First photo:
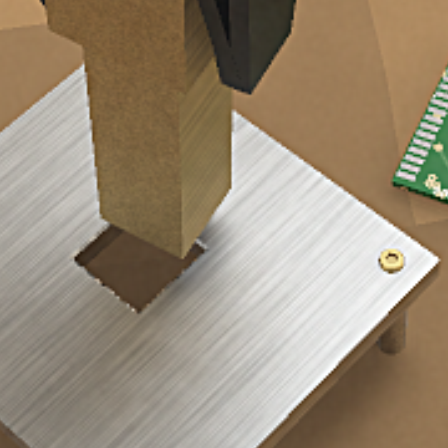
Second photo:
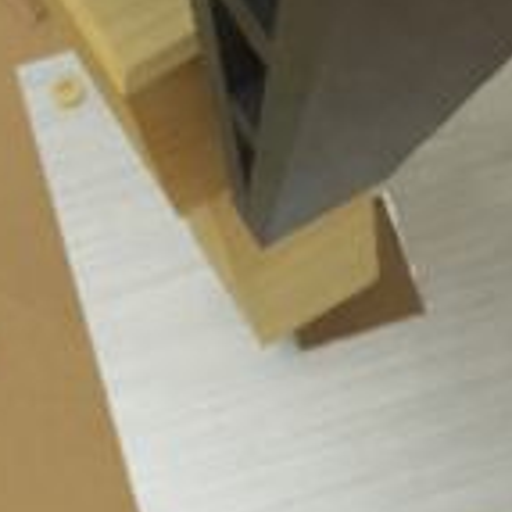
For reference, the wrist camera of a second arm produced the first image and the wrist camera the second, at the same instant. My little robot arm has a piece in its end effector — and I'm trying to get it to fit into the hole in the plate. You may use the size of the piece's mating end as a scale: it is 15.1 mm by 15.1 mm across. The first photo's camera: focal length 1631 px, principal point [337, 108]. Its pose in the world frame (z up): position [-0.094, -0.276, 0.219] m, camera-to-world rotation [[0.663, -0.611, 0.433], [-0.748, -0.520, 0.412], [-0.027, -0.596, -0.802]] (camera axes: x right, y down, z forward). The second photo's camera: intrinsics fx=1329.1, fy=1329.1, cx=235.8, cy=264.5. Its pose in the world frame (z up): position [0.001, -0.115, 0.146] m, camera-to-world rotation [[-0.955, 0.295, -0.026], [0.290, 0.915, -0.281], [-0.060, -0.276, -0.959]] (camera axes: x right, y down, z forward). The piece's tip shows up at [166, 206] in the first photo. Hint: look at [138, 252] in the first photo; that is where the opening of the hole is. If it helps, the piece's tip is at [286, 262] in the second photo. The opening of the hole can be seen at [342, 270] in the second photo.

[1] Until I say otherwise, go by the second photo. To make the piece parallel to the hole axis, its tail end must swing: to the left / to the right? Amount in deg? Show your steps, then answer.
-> Bottom at [286, 262]
10 mm back along its center line: [278, 231]
If it were straight, that would be at [284, 236]
The difference has a component of 6.2 px to the left
At about 9.38 px/mm, that's 6.2 / 9.38 = 0.7 mm
Its tail end leans asin(0.7 / 10) = 4° that way, so its bottom points to the right
Final answer: right, 4°
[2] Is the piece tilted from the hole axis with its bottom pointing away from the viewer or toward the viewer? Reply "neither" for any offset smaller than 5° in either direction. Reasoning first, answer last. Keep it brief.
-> Bottom at [286, 262]
10 mm back along its center line: [278, 231]
If it were straight, that would be at [284, 236]
The difference has a component of 5.7 px away from the viewer
At about 8.95 px/mm, that's 5.7 / 8.95 = 0.6 mm
Its tail end leans asin(0.6 / 10) = 3° that way, so its bottom points toward the viewer
Final answer: neither
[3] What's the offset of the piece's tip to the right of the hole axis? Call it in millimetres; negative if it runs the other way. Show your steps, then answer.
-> Bottom at [286, 262], hole at [342, 270]
Gap along the axis ≈ 7.1 mm
Pushed straight in, it lands at [287, 279]
Its miss has a component of 55.0 px to the left
Scale that way ≈ 8.43 px/mm
Offset = 55.0 / 8.43 = 6.5 mm
Final answer: -6.5
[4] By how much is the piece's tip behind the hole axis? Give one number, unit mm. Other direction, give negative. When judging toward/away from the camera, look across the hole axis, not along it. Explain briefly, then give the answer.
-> The second photo: bottom at [286, 262], hole at [342, 270]
The first photo: bottom at [166, 206], hole at [138, 252]
Let g be the gap along the axis, d the offset away from the second photo's camera, and s the offset to the right in the second photo
s ≈ -6.5 mm
In the second photo it looks 0.4 mm out along the axis: 0.27 g + 0.96 d + 0.07 s = 0.4
In the first photo it looks 6.2 mm out along the axis: 0.54 g - 0.81 d - 0.23 s = 6.2
Solving: g = 7.1 mm, d = -1.1 mm
Final answer: -1.1
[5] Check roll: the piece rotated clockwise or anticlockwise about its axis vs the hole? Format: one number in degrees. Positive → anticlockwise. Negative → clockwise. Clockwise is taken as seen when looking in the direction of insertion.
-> +14
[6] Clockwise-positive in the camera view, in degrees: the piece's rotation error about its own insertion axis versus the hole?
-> -14°
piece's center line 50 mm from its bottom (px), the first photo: [158, 10]
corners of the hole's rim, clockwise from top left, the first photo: [72, 257], [139, 197], [205, 248], [138, 311]
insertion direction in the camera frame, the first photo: [0.03, 0.60, 0.80]
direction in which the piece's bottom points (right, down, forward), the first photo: [-0.06, 0.58, 0.81]
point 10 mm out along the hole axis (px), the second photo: [344, 245]
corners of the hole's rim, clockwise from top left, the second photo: [262, 230], [383, 193], [425, 310], [300, 349]
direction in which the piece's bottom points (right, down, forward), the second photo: [0.12, 0.34, 0.93]
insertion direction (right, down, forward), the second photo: [0.06, 0.28, 0.96]
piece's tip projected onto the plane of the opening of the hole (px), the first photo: [171, 229]
